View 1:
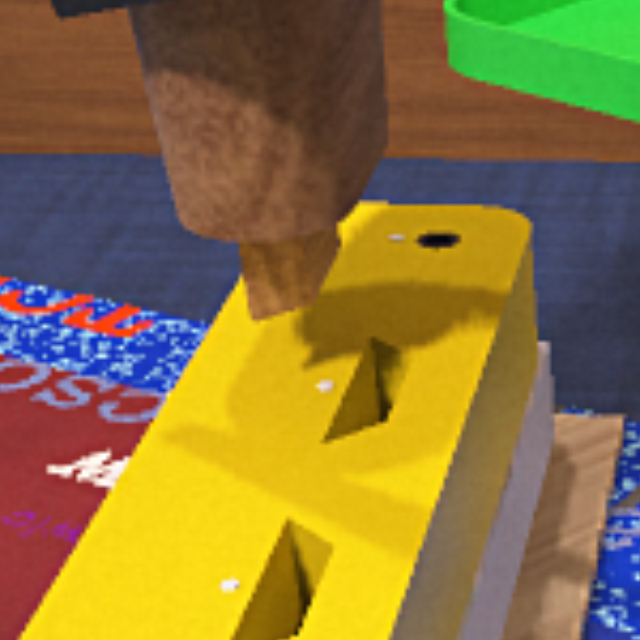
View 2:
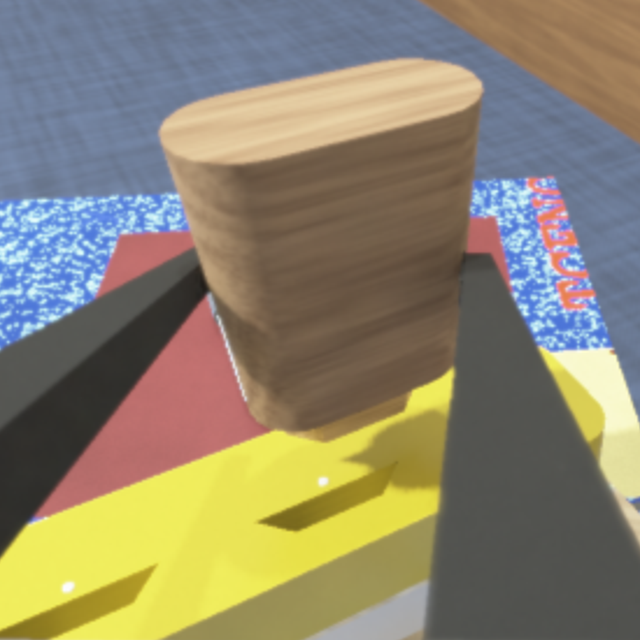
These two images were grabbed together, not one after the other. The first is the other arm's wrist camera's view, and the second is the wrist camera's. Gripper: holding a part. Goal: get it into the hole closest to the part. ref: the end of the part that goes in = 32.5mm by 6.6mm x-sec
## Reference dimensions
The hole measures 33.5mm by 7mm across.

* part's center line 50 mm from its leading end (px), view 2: [341, 230]
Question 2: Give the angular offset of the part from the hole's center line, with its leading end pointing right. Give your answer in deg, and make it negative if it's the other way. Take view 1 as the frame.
0.8
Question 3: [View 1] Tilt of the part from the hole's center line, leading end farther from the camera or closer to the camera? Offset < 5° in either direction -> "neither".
neither
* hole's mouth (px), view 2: [334, 501]
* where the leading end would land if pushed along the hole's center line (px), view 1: [312, 351]
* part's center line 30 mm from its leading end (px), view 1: [268, 35]
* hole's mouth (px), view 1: [373, 388]
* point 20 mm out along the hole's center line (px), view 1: [356, 235]
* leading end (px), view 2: [360, 418]
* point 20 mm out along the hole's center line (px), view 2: [326, 436]
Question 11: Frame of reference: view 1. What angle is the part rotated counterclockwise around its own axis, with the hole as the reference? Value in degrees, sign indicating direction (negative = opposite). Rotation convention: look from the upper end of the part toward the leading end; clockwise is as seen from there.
0.5
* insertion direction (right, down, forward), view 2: [-0.03, 0.82, 0.57]
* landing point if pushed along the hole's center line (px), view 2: [363, 450]
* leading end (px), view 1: [303, 276]
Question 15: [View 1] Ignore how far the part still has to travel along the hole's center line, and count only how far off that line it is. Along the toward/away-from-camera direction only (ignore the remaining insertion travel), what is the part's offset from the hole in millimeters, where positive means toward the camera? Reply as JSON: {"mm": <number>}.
{"mm": -13.5}
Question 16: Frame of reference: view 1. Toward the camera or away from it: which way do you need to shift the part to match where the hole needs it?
Toward
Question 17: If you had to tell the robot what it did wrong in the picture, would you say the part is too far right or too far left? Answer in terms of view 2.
I'd say it's too far right.
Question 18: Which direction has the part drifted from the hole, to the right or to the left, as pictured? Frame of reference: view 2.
It has drifted to the right.
